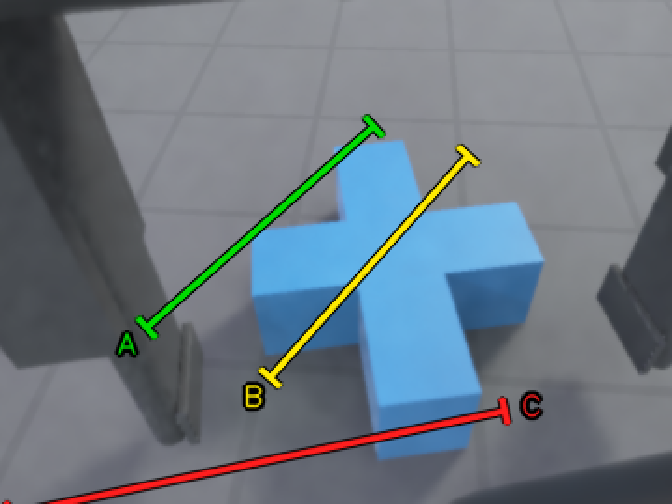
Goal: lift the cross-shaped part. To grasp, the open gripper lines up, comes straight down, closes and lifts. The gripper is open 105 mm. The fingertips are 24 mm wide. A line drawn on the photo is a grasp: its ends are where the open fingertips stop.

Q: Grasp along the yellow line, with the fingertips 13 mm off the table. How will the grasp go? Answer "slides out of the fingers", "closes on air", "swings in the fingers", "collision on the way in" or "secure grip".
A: secure grip
